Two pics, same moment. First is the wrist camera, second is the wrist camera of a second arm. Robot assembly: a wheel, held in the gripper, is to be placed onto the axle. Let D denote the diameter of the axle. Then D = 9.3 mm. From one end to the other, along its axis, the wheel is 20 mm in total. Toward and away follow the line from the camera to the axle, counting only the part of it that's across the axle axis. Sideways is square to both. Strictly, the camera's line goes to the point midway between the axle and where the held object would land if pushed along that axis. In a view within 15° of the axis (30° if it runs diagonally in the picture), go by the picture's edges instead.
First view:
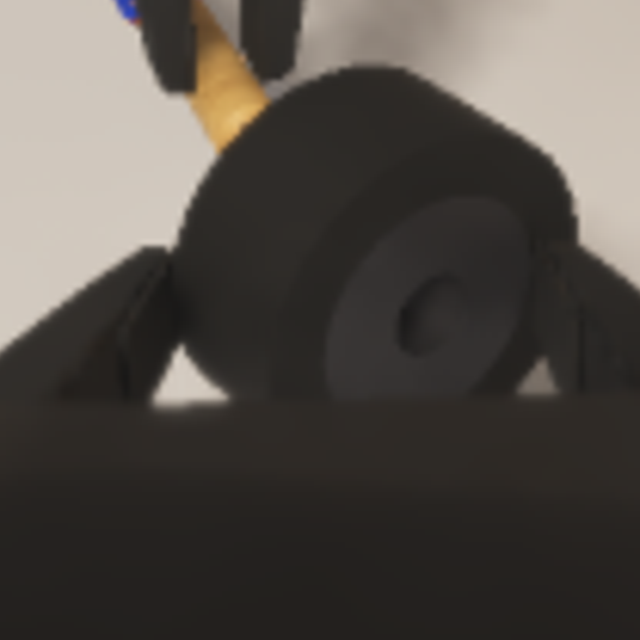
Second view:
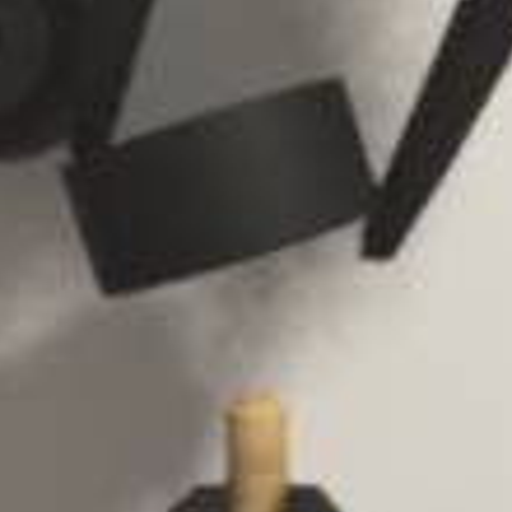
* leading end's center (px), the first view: [324, 235]
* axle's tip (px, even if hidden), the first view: [255, 146]
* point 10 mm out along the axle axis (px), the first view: [278, 183]
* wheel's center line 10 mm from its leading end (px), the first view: [377, 274]
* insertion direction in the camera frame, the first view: [-0.35, -0.50, 0.79]
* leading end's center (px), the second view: [242, 250]
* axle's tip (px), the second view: [257, 395]
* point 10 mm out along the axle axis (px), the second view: [257, 328]
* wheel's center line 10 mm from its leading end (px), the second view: [220, 184]
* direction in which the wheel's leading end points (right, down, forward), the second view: [0.30, 0.91, 0.28]
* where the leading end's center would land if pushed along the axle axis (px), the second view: [242, 393]
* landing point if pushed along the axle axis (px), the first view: [272, 151]
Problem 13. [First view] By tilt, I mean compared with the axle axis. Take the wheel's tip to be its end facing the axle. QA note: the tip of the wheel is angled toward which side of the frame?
Left
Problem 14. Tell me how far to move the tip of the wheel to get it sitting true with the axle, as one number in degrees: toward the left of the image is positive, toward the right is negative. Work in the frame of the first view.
-15°
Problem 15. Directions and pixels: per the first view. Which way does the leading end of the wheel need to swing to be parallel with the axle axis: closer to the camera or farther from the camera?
farther
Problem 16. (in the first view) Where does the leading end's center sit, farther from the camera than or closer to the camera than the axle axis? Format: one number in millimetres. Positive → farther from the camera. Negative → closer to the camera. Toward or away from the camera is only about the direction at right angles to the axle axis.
2.0
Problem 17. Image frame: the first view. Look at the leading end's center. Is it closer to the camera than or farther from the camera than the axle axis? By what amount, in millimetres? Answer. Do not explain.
2.0 mm farther
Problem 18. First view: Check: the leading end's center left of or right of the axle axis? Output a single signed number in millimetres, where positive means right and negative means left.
1.4
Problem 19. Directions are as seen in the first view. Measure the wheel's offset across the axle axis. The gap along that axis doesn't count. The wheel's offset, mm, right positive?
1.4 mm
